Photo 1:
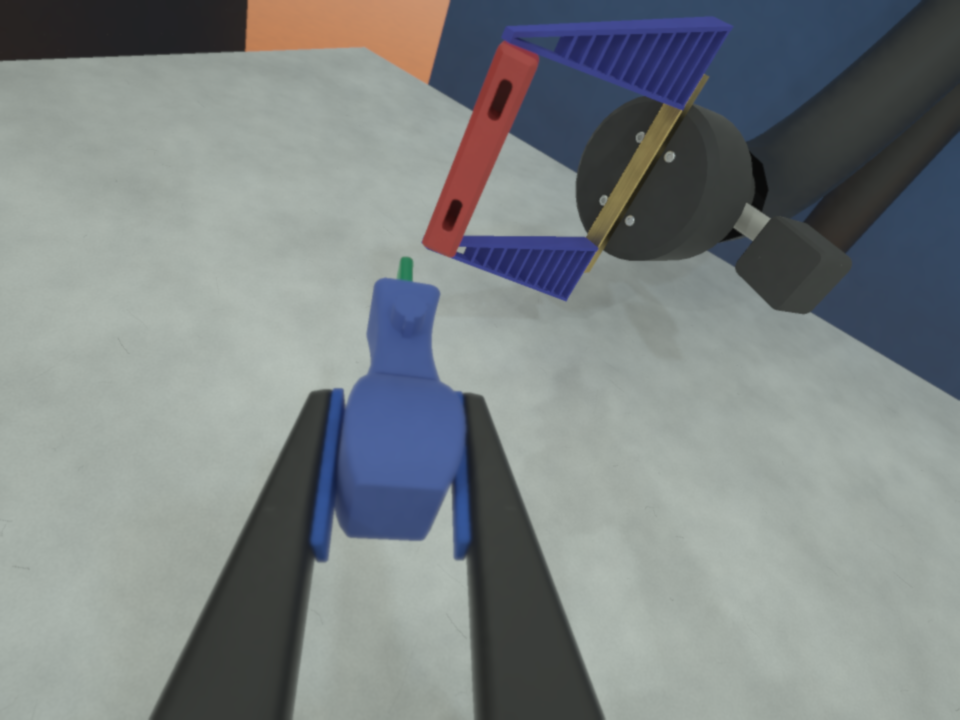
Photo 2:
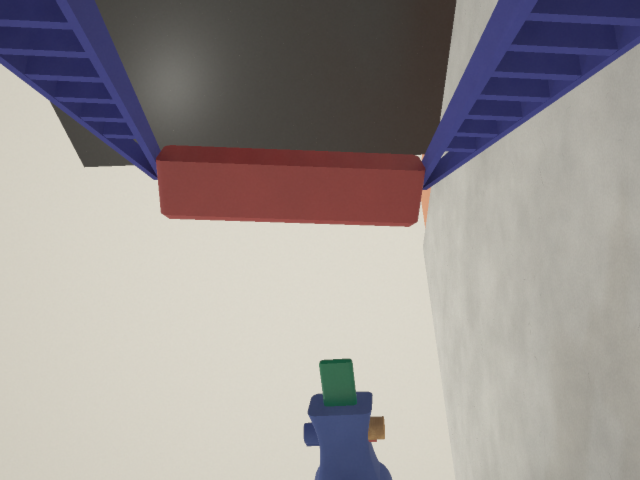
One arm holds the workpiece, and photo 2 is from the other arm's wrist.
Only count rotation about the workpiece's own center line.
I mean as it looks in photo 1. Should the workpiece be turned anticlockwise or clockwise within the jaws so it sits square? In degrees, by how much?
Anticlockwise, 8°
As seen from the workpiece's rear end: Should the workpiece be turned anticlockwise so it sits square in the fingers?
Yes
